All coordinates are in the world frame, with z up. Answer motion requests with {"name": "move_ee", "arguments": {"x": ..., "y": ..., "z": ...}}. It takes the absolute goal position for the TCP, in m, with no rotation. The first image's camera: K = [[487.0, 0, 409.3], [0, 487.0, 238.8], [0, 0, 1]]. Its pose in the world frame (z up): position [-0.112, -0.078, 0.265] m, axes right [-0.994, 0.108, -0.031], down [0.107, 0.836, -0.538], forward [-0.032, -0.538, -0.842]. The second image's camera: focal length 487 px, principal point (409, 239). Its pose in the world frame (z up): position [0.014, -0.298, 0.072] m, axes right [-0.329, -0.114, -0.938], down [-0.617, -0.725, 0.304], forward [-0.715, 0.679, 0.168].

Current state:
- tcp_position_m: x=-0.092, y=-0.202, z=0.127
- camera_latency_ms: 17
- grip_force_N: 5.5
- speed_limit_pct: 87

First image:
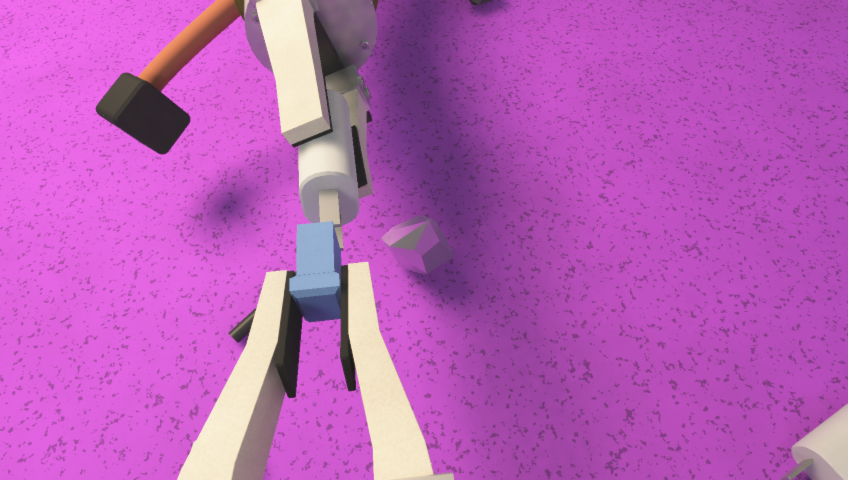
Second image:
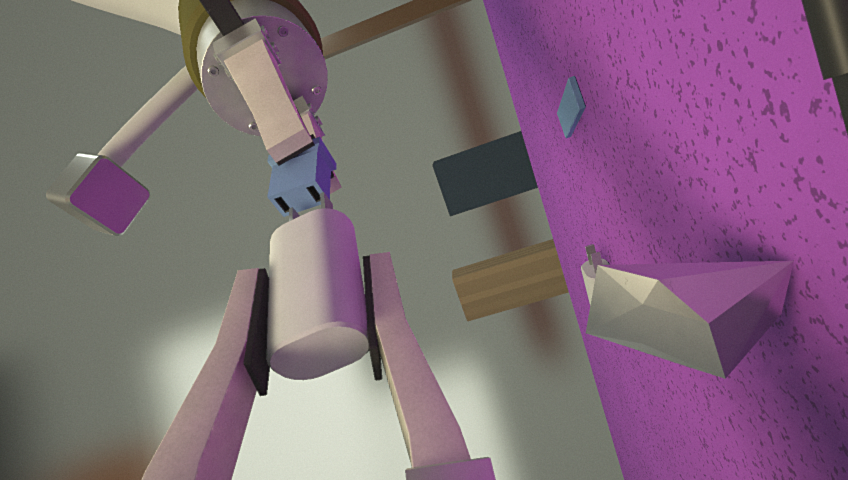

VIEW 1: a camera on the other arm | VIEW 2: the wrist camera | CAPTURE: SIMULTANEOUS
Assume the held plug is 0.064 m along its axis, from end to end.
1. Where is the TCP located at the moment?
x=-0.092, y=-0.202, z=0.127

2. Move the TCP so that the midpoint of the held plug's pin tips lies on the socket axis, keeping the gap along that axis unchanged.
{"name": "move_ee", "arguments": {"x": -0.088, "y": -0.202, "z": 0.130}}

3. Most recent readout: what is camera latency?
17 ms
